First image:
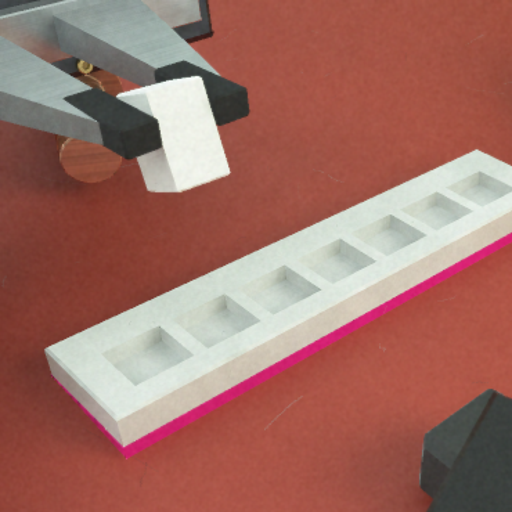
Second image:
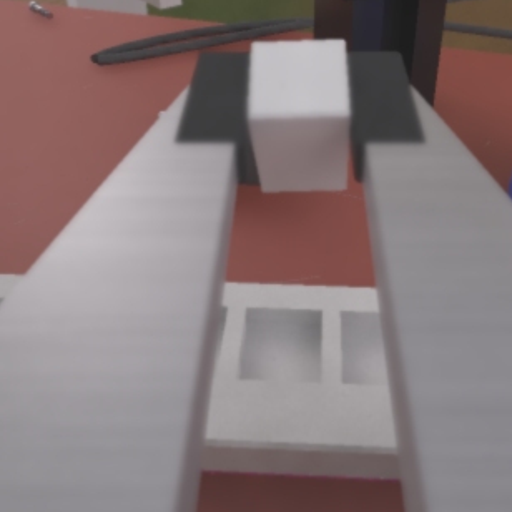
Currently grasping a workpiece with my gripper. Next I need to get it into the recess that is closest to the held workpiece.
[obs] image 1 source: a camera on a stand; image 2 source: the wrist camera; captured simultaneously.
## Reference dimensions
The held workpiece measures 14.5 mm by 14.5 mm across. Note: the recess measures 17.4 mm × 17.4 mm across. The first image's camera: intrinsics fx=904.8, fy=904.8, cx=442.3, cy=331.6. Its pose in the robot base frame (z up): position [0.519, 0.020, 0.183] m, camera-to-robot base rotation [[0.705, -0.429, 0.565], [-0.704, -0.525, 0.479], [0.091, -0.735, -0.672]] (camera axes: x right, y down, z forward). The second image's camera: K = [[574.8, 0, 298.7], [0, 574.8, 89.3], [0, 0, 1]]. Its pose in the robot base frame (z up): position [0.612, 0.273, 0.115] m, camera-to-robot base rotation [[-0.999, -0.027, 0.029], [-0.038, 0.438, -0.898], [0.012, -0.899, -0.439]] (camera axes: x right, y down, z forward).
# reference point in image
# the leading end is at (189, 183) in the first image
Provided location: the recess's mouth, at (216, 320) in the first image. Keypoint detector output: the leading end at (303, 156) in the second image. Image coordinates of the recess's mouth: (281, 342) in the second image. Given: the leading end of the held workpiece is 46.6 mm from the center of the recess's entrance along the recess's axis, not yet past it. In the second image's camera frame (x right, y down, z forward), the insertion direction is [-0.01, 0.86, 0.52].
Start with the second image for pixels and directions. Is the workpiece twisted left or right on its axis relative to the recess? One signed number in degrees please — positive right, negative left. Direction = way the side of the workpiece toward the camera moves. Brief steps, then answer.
Across its leading end, its midline runs from (266, 157) to (341, 155)
Matched to the recess, that would run from (267, 155) to (341, 156)
So it's rolled about 2° right
Final answer: +2
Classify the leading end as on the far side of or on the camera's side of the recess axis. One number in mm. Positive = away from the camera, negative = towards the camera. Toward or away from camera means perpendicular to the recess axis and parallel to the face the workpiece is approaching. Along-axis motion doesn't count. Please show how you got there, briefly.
The second image: leading end at (303, 156), recess at (281, 342)
The first image: leading end at (189, 183), recess at (216, 320)
Let g be the gap along the axis, d the offset away from the second image's camera, and s the offset to the right in the second image
s ≈ 4.3 mm
In the second image it looks 30.8 mm out along the axis: 0.57 g + 0.82 d - 0.02 s = 30.8
In the first image it looks 33.2 mm out along the axis: 0.8 g - 0.51 d - 0.32 s = 33.2
Solving: g = 46.6 mm, d = 5.3 mm
Final answer: +5.3
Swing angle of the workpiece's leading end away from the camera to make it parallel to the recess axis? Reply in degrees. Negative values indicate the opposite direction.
-21
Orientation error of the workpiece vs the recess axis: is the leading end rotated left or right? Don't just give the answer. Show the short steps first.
Leading end at (303, 156)
20 mm back along its center line: (299, 89)
If it were straight, that would be at (305, 58)
The difference has a component of 6.9 px left
At about 6.32 px/mm, that's 6.9 / 6.32 = 1.1 mm
Its tail end leans asin(1.1 / 20) = 3° that way, so its leading end points right
Final answer: right
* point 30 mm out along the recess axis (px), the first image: (201, 228)
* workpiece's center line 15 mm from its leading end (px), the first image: (169, 121)
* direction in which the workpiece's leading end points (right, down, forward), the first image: [0.21, 0.91, 0.36]
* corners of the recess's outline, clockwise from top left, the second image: (246, 307), (322, 310), (321, 382), (235, 379)
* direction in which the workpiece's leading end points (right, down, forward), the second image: [0.04, 0.61, 0.79]
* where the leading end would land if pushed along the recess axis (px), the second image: (301, 322)
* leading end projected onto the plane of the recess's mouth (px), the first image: (214, 335)
